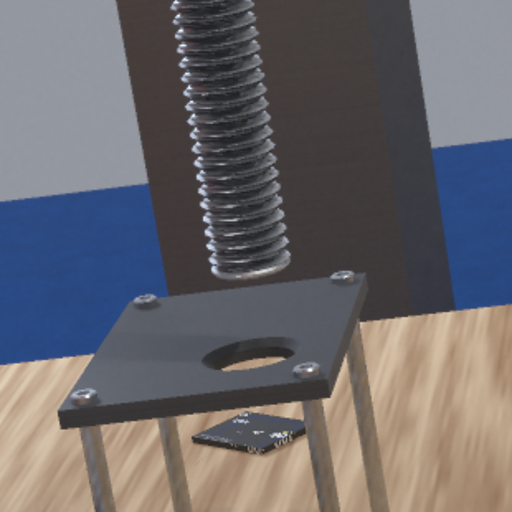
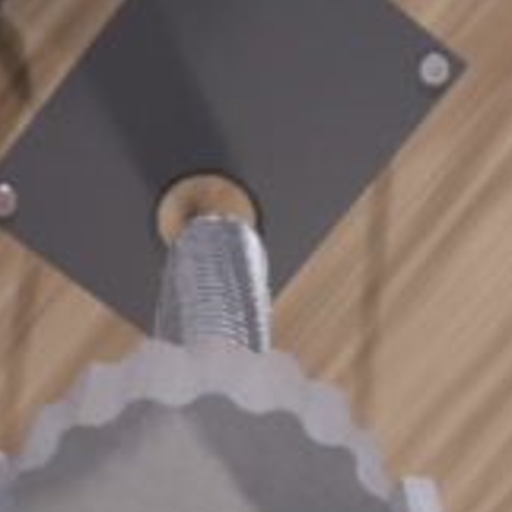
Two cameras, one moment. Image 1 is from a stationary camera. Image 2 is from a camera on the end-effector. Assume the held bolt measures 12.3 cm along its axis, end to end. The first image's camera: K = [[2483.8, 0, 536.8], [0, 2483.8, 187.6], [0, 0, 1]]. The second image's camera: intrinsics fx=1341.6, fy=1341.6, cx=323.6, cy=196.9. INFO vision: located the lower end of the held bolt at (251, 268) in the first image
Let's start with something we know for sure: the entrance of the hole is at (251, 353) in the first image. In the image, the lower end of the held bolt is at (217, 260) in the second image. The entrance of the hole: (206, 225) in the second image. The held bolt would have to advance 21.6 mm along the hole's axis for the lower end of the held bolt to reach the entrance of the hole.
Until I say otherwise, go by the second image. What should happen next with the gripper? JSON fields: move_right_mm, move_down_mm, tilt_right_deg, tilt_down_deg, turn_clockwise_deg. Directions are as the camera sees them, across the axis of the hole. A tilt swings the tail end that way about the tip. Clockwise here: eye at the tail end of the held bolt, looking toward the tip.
{"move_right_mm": -2.8, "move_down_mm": -2.0, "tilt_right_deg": 0, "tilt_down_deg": -2, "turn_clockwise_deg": 0}
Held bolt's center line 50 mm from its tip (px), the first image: (222, 70)
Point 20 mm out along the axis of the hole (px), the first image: (238, 276)
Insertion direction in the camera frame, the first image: [0.13, 0.96, 0.24]
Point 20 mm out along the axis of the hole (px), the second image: (203, 248)
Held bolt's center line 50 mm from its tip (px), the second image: (210, 351)
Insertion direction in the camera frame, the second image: [-0.06, -0.22, 0.97]
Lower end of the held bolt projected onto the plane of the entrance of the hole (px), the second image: (219, 234)
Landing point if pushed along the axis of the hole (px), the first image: (265, 351)
